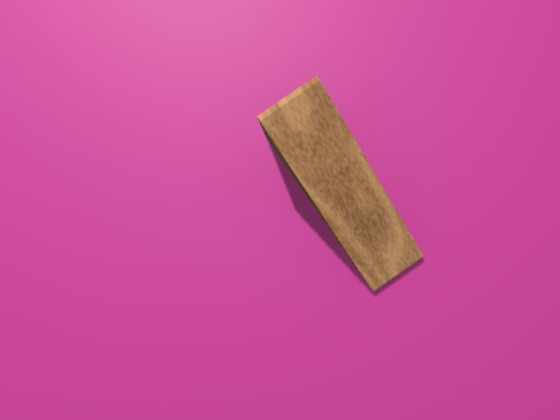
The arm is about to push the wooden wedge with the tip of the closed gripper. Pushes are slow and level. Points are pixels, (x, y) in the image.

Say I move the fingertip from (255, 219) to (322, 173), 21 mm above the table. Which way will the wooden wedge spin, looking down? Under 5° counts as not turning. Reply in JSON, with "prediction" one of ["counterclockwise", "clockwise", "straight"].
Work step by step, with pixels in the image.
In the image, it goes mostly right.
The center of mass is at (329, 171).
The push's line passes through the center of mass.
Pushing right, through the center of mass, slides it with almost no turn.
Answer: {"prediction": "straight"}
